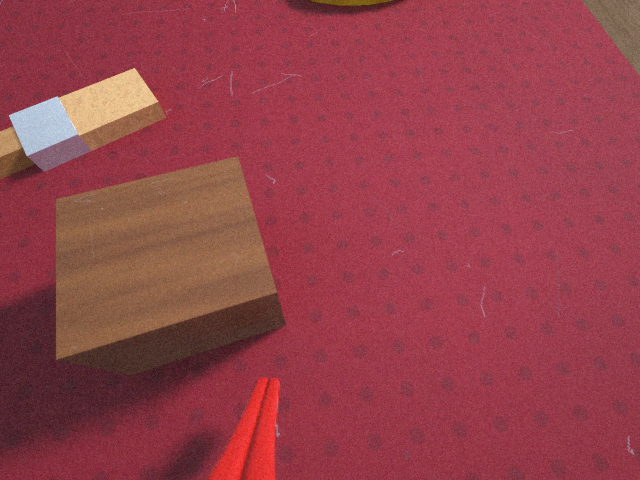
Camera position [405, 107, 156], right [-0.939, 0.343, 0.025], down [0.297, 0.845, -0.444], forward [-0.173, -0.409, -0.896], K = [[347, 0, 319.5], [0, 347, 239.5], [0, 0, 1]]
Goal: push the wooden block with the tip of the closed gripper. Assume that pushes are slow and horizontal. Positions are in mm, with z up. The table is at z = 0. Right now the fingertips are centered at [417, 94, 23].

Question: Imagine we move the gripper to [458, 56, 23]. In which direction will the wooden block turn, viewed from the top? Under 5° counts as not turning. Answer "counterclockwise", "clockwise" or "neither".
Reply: clockwise
